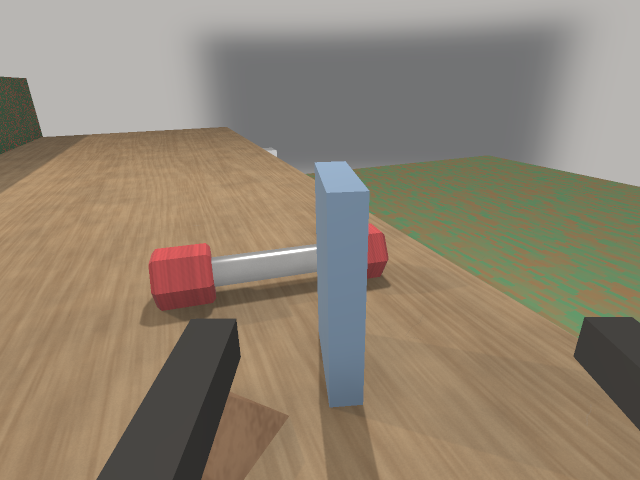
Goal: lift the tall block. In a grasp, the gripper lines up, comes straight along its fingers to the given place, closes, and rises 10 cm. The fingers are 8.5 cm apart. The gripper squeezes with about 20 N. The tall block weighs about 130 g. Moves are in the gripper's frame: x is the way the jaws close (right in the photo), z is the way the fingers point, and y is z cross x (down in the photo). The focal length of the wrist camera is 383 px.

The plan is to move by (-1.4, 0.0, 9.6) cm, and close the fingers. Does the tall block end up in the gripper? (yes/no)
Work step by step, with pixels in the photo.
Open fingertips: (253, 217) and (427, 215)
Their height above the table: 10.0 cm
Way in: clear.
The fingers overlap it by 2.3 cm from their tips.
Width at the pads: 1.9 cm
Once gripped, the pads press on it head-on.
Weight: about 130 g
Center of mass: (337, 278)
The pads can hold that.
Answer: yes
